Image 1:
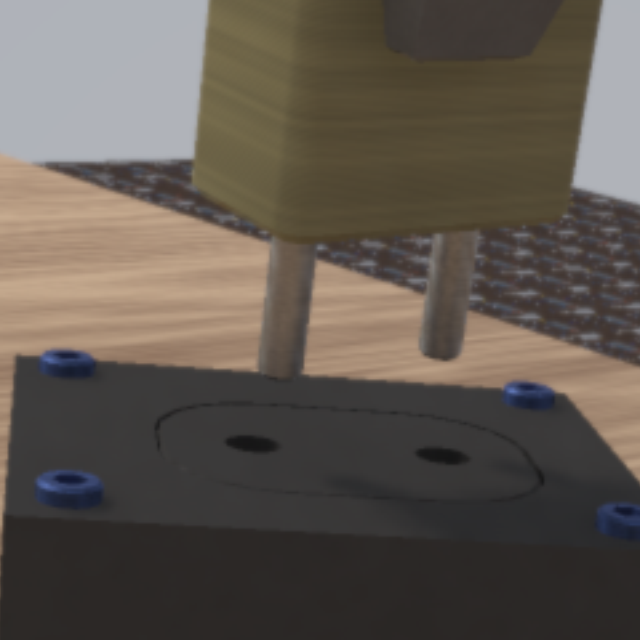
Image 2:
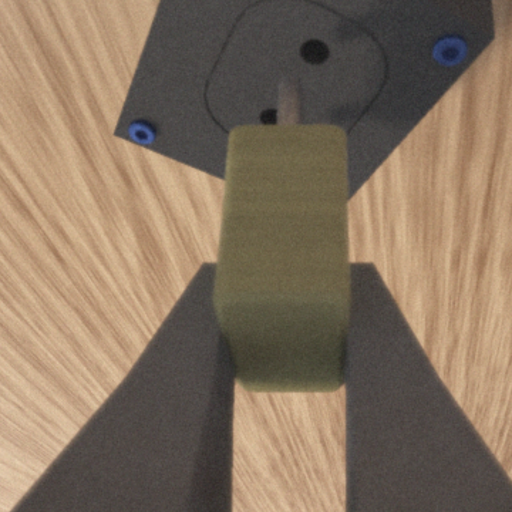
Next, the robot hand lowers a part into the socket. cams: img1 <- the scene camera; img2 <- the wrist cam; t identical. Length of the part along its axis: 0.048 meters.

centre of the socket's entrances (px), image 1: (348, 449)
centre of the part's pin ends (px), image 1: (361, 364)
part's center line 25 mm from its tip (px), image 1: (394, 112)
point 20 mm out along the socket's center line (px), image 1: (370, 252)
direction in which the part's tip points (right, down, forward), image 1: [-0.13, 0.91, 0.38]
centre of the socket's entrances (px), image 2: (292, 87)
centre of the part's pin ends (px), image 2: (293, 122)
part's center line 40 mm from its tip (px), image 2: (287, 309)
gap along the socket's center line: 9.2 mm
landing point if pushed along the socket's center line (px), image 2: (299, 90)
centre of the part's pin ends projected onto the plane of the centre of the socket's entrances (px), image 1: (351, 454)
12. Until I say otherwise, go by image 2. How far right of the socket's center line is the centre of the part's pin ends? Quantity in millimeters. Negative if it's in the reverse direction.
1.4
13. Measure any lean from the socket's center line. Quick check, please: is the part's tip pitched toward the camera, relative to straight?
Yes
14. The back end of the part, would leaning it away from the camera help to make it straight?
No
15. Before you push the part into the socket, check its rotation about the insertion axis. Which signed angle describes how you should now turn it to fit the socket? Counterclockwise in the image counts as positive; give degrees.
-28°
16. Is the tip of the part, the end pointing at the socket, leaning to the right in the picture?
No
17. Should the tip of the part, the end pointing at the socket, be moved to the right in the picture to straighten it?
Yes
